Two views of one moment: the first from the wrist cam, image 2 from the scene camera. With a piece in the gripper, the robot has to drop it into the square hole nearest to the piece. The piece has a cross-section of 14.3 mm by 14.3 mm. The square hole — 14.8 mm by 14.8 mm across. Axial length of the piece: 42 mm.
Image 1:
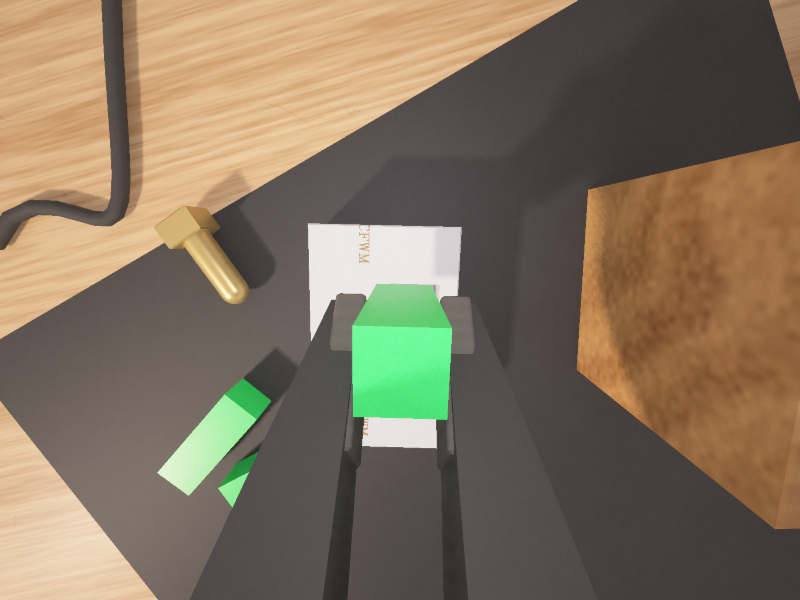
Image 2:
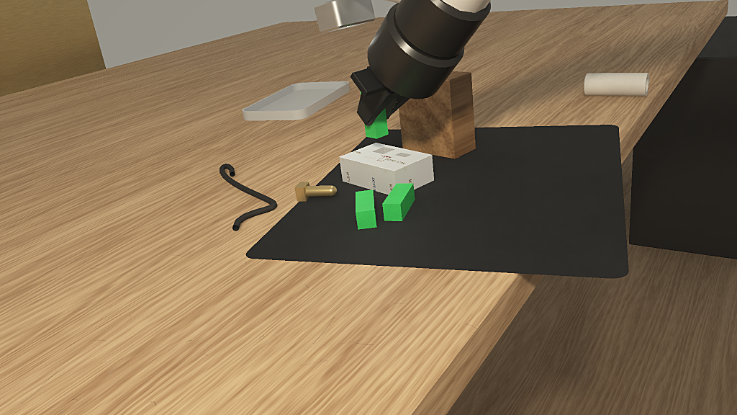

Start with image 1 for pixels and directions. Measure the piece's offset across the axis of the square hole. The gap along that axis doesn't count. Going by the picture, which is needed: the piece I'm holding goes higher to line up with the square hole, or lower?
lower
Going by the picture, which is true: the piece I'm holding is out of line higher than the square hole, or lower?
higher
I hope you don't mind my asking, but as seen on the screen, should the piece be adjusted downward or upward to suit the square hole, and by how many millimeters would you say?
Downward, 2.4 mm
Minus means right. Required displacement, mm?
-3.4 mm
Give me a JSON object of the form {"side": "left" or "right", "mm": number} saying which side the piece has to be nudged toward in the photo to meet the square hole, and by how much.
{"side": "right", "mm": 3.4}
